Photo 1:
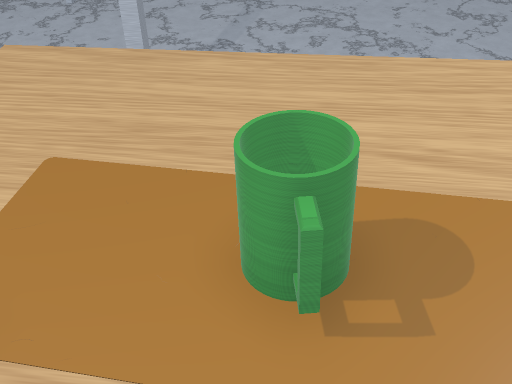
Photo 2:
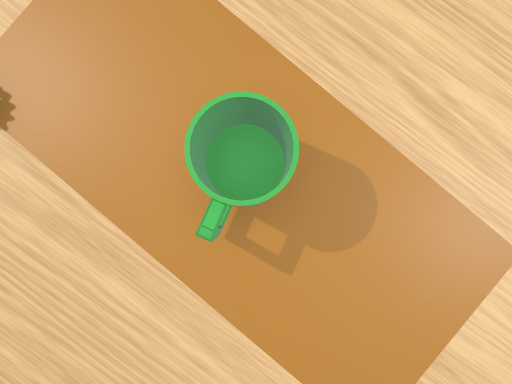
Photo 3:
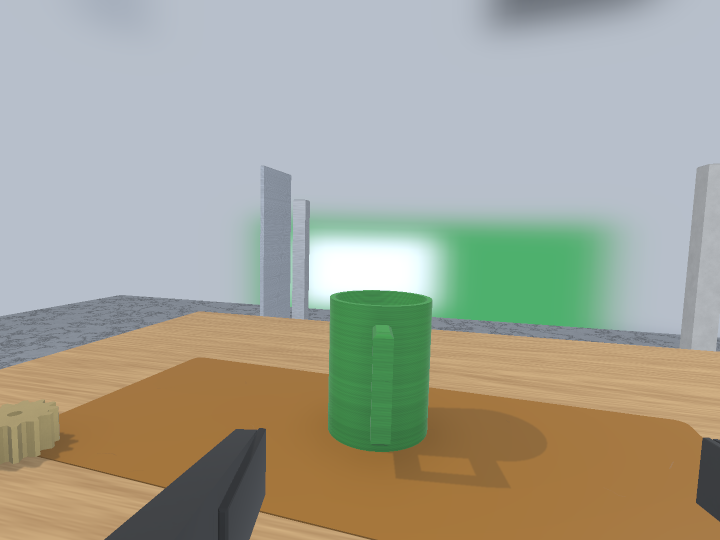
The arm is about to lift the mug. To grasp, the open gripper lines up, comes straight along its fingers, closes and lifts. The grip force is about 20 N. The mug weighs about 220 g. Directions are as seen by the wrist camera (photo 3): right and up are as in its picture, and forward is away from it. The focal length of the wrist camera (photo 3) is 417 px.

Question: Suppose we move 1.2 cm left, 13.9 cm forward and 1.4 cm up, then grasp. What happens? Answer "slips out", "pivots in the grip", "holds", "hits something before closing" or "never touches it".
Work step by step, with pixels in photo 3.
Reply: Open fingertips: (299, 324) and (479, 328)
Their height above the table: 9.1 cm
Way in: clear.
Between the pads: nothing. They close 0.2 cm short of it.
Answer: never touches it

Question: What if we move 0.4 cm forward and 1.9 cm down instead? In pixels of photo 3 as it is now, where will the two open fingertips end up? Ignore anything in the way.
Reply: (269, 529) and (684, 537)

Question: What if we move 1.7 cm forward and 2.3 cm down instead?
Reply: (279, 513) and (648, 520)

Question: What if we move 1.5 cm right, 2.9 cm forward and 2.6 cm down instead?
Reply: (335, 502) and (668, 509)

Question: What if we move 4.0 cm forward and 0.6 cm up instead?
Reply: (293, 388) and (600, 395)

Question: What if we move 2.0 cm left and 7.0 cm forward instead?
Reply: (255, 381) and (509, 387)
